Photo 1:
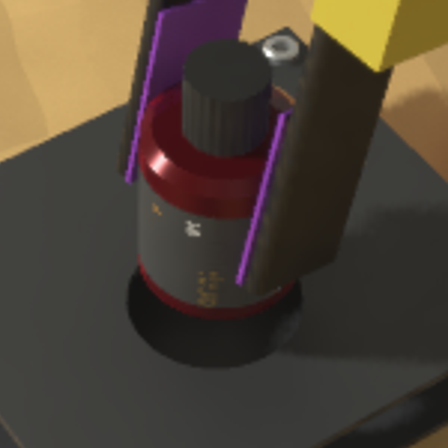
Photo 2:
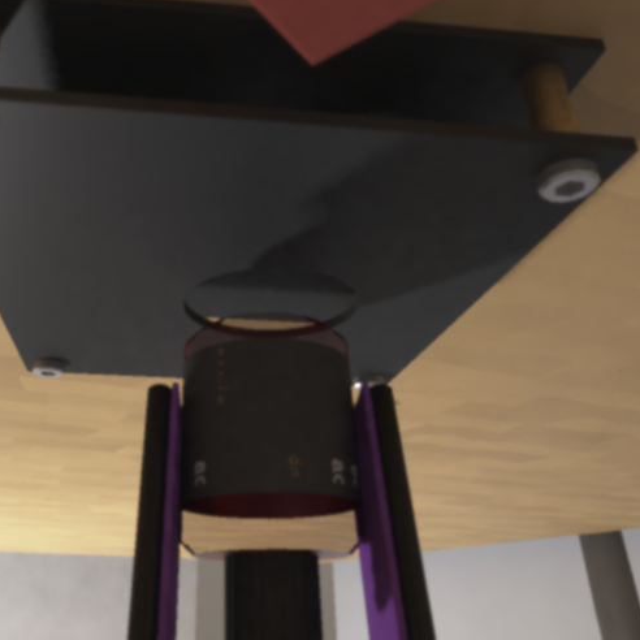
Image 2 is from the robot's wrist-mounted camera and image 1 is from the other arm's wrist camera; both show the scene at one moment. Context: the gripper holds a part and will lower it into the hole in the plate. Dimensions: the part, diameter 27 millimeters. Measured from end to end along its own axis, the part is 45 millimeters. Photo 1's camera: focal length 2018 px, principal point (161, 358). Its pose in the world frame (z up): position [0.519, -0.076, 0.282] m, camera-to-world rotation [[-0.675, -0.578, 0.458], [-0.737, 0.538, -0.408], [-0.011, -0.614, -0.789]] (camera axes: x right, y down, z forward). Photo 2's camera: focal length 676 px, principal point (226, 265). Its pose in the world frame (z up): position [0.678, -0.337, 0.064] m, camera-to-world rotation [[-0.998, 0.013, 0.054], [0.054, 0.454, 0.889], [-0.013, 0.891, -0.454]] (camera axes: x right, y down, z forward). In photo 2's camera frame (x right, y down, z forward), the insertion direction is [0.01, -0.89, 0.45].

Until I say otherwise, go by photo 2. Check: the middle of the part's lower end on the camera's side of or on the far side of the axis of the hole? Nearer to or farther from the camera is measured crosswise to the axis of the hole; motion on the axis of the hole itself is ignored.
Camera's side
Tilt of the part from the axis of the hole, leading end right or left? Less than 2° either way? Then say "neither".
neither
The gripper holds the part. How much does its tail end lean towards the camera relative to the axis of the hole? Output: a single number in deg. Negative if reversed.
1
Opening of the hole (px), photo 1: (215, 298)
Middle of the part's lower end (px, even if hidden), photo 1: (219, 264)
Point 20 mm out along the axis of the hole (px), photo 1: (216, 220)
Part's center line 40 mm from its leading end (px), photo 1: (226, 94)
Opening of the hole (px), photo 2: (270, 307)
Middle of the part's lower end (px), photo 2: (265, 339)
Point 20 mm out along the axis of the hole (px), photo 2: (272, 421)
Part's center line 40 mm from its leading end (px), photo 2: (272, 607)
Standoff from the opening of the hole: 6.7 mm
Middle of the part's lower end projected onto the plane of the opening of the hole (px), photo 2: (264, 303)
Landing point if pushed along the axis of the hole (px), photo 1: (218, 289)
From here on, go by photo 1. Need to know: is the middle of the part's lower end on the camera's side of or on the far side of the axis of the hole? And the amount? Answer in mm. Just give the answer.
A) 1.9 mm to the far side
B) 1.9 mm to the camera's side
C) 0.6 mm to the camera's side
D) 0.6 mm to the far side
A
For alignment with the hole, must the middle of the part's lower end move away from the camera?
No
